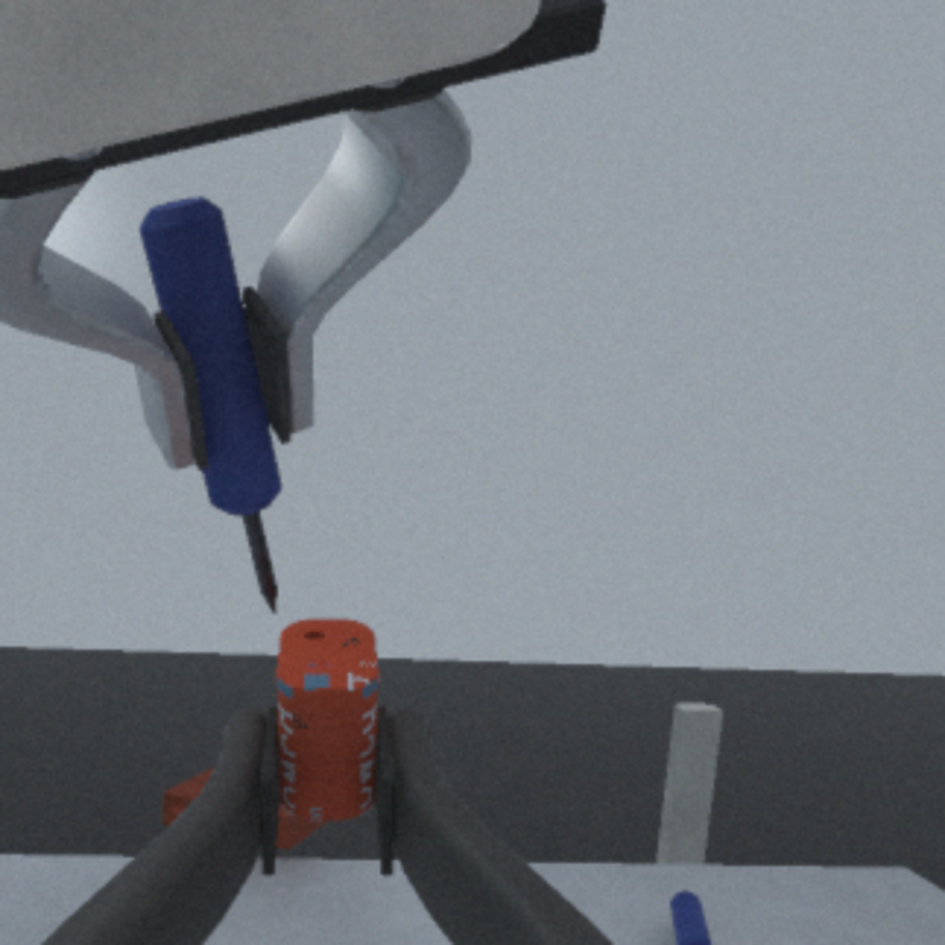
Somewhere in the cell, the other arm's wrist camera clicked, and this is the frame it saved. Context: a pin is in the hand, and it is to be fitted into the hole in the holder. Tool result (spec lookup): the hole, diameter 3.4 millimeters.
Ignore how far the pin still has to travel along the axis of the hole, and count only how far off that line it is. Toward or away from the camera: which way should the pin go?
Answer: Toward the camera

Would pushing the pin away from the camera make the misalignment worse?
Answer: Yes

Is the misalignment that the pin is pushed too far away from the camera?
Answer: Yes

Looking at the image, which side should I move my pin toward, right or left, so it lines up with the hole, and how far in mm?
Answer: Right, 6.8 mm

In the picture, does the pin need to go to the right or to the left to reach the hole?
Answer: It needs to go to the right.

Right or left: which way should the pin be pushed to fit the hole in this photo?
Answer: It should be pushed to the right.

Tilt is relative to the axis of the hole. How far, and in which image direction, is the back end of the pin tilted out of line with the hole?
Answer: 10° to the left

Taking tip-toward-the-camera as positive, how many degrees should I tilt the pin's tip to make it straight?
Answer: 4 degrees

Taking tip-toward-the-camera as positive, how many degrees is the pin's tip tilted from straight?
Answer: -4 degrees
